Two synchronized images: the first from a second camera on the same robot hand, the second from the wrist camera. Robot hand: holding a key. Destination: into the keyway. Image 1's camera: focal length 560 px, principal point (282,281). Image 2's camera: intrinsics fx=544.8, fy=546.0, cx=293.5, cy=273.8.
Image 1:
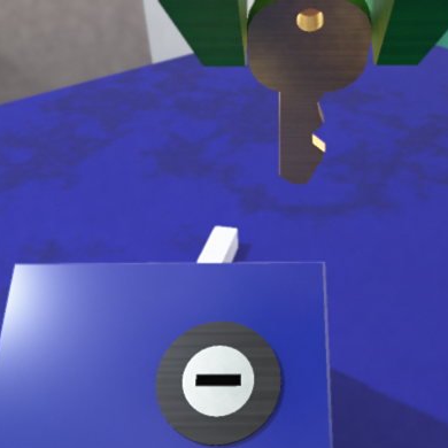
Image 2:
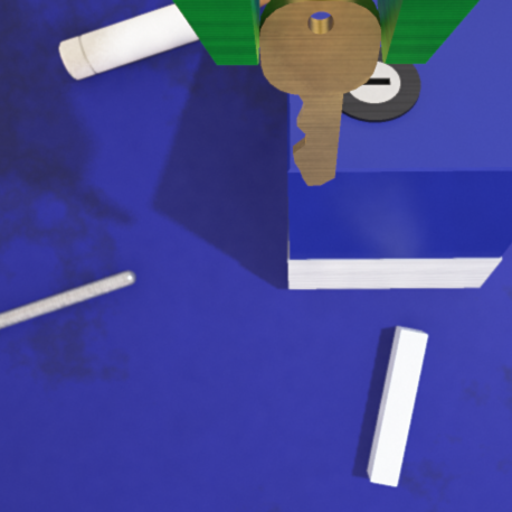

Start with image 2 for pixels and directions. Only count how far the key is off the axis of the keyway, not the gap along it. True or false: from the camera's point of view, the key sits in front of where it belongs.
True
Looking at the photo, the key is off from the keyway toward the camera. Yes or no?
Yes
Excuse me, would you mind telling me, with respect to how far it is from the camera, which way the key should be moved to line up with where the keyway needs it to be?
Farther from the camera
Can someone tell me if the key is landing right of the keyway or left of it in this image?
It's landing left of it.
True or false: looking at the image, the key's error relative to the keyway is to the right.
False
